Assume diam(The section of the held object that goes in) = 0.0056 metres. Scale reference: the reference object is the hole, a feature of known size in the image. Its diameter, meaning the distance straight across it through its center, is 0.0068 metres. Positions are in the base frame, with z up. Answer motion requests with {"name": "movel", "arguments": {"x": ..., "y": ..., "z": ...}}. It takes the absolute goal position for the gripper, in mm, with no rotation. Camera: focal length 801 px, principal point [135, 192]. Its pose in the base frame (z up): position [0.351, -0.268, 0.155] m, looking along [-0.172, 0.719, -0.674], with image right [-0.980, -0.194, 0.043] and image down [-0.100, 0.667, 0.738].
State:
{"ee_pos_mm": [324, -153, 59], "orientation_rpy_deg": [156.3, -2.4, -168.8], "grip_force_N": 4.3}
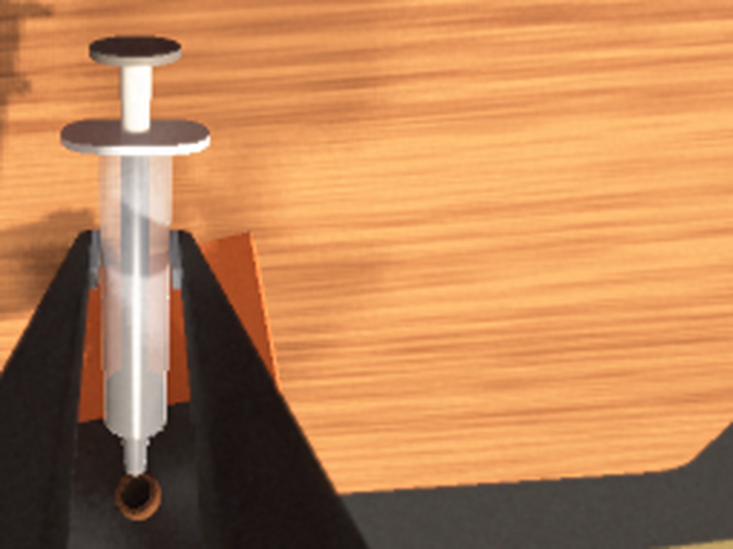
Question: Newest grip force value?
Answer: 4.3 N
